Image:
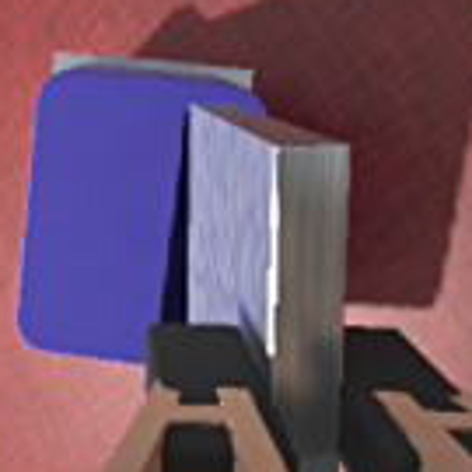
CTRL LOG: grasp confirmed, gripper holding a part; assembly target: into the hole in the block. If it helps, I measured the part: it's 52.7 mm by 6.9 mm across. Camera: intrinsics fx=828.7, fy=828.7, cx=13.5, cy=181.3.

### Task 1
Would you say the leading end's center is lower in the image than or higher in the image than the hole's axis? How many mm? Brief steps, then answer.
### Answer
Leading end at (207, 242), hole at (189, 229)
Gap along the axis ≈ 31.7 mm
Pushed straight in, it lands at (197, 209)
Its miss has a component of 19.8 px toward the top of the picture
Scale that way ≈ 4.3 px/mm
Offset = 19.8 / 4.3 = 4.6 mm
=> 4.6 mm higher
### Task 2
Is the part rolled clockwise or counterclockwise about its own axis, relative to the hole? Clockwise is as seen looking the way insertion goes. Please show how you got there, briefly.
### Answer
Across its leading end, its midline runs from (189, 242) to (226, 242)
Matched to the hole, that would run from (189, 240) to (226, 244)
So it's rolled about 7° counterclockwise
=> Counterclockwise
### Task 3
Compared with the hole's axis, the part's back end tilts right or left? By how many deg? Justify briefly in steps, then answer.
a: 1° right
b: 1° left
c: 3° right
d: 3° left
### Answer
Leading end at (207, 242)
50 mm back along its center line: (256, 326)
If it were straight, that would be at (235, 331)
The difference has a component of 20.0 px right
At about 7.89 px/mm, that's 20.0 / 7.89 = 2.5 mm
Its back end leans asin(2.5 / 50) = 3° that way, so its leading end points left
=> c
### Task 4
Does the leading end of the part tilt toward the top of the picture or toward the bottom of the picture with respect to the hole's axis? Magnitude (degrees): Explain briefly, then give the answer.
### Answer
Leading end at (207, 242)
50 mm back along its center line: (256, 326)
If it were straight, that would be at (235, 331)
The difference has a component of 6.2 px toward the top of the picture
At about 7.33 px/mm, that's 6.2 / 7.33 = 0.8 mm
Its back end leans asin(0.8 / 50) = 1° that way, so its leading end points toward the bottom of the picture
=> 1° down
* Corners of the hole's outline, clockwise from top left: (187, 111), (221, 114), (191, 342), (158, 337)
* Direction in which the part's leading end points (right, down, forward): [0.10, -0.15, 0.98]
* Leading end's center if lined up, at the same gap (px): (197, 265)
